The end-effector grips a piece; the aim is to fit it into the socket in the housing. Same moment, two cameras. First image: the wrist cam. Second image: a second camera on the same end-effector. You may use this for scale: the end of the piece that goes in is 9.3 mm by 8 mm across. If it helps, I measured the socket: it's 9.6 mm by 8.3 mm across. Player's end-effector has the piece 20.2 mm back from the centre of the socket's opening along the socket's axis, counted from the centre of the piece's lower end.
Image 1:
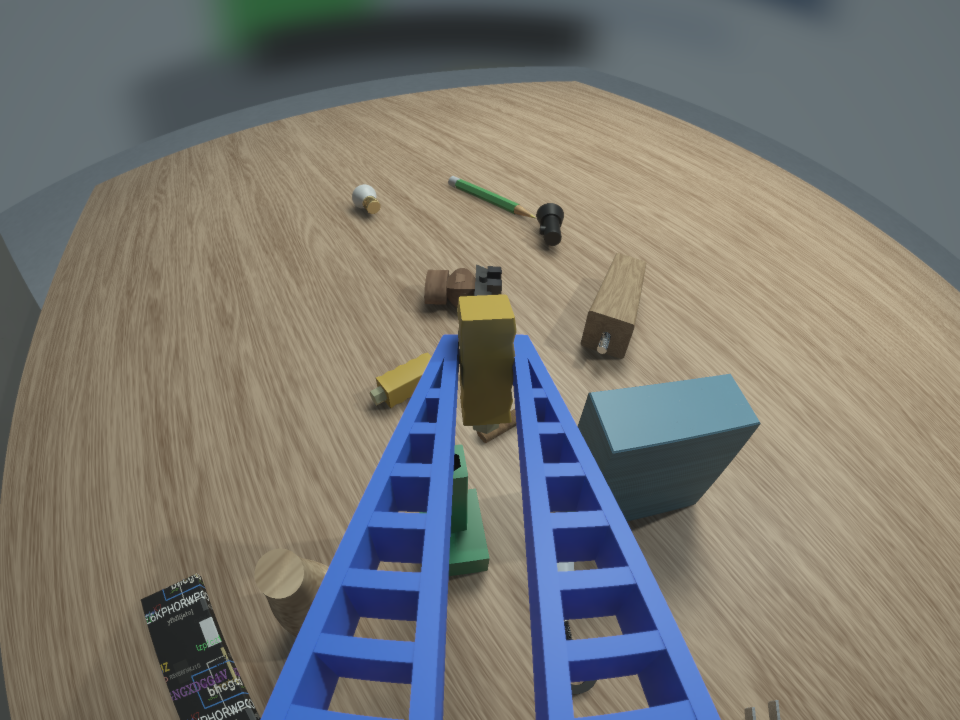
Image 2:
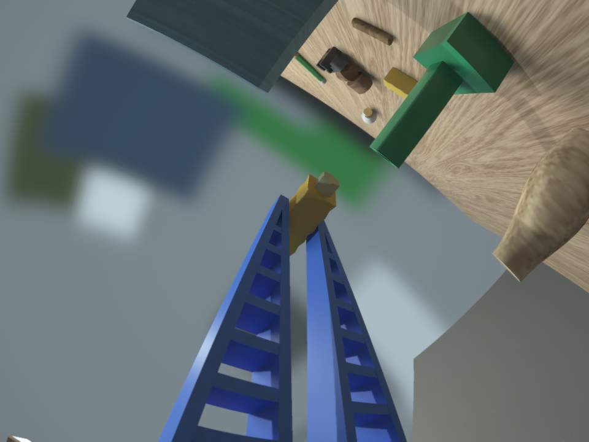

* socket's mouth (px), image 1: [448, 462]
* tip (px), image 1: [485, 424]
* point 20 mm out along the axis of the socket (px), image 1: [446, 428]
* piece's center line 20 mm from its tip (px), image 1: [485, 372]
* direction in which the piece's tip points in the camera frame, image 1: [0.00, 0.82, 0.57]
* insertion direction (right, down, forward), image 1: [-0.03, 0.70, 0.72]
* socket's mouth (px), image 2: [383, 157]
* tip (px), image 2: [331, 178]
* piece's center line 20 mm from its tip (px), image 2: [304, 211]
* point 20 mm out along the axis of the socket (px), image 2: [354, 194]
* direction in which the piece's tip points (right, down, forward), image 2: [0.55, -0.67, -0.50]
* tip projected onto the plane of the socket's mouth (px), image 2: [361, 139]
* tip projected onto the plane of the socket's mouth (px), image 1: [482, 458]
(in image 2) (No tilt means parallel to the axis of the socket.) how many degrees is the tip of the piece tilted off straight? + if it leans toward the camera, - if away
+10.8°
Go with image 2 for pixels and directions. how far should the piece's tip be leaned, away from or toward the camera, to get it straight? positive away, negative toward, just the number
+10.8°
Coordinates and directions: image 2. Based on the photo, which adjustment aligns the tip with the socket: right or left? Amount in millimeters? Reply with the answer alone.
right, 11.6 mm
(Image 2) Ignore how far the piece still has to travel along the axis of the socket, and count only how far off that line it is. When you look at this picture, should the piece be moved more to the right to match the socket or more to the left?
right
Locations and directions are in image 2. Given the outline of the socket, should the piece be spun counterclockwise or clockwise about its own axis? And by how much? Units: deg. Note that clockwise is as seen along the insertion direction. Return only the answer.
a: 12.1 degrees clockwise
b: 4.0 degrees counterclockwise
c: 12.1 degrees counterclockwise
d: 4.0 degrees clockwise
b
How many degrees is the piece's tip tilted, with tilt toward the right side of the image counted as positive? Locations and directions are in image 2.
2.8°
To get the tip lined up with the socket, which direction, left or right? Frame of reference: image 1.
left
